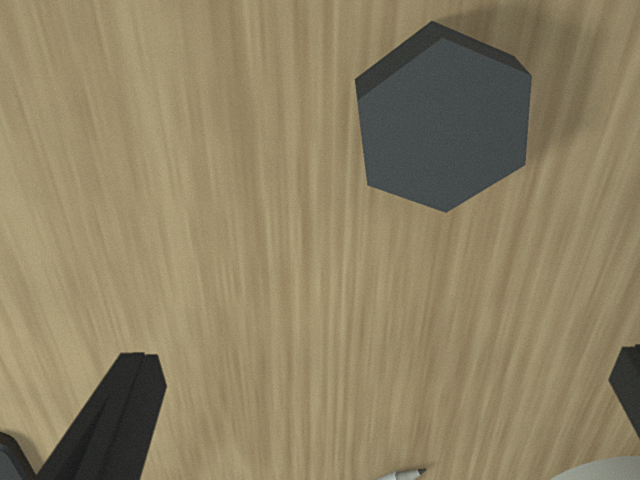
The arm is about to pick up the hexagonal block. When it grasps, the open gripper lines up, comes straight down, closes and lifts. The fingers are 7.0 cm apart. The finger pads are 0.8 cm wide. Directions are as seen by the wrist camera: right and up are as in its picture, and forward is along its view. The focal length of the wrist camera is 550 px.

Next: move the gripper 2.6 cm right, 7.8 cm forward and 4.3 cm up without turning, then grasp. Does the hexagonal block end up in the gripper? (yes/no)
yes
